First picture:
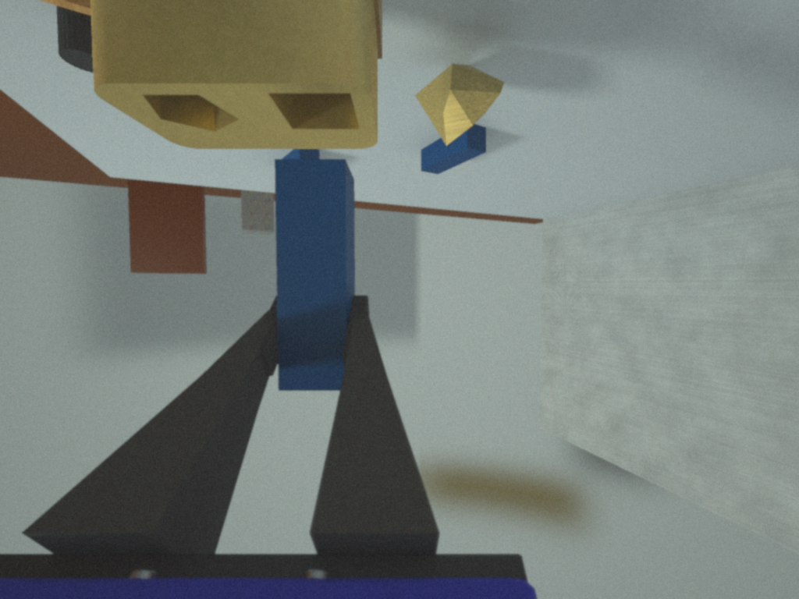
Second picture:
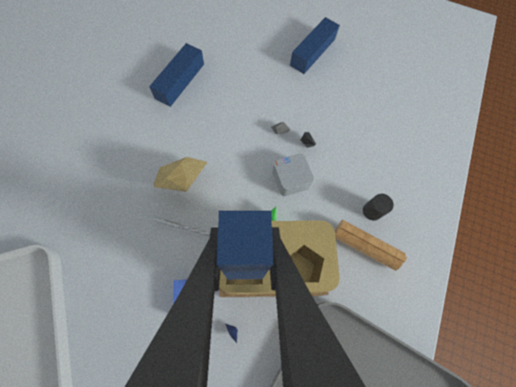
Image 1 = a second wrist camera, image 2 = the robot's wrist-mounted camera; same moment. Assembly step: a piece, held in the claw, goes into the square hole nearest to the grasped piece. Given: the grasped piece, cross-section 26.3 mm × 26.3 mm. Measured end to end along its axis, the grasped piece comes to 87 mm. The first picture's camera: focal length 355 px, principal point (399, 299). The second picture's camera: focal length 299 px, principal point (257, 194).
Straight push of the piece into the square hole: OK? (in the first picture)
Yes. It's lined up and straight, so push it straight in.
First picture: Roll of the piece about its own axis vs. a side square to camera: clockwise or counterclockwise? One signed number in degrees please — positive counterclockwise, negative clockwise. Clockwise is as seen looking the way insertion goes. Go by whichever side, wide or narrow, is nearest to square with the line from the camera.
13
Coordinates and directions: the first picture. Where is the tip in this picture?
(318, 170)
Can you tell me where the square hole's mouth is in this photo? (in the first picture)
(318, 113)
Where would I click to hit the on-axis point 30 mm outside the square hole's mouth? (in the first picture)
(319, 188)
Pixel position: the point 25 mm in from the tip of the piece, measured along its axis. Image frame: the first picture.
(318, 231)
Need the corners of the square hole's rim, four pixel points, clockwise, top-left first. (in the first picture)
(267, 93), (350, 93), (359, 129), (292, 129)
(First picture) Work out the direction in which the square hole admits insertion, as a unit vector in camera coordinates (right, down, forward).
[0.00, -1.00, -0.04]
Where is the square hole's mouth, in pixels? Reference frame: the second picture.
(244, 265)
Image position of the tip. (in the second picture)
(245, 261)
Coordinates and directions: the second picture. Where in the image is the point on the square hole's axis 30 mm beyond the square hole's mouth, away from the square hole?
(244, 260)
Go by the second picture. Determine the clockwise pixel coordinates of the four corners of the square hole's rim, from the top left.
(226, 247), (262, 247), (262, 284), (225, 284)
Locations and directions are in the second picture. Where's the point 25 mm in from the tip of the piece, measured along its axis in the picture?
(245, 256)
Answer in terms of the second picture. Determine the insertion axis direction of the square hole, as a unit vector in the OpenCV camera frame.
[-0.04, 0.34, 0.94]
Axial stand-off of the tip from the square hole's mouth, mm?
23 mm
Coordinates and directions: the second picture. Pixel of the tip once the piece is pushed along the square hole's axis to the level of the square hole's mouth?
(245, 264)
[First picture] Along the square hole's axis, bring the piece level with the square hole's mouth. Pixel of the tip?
(317, 113)
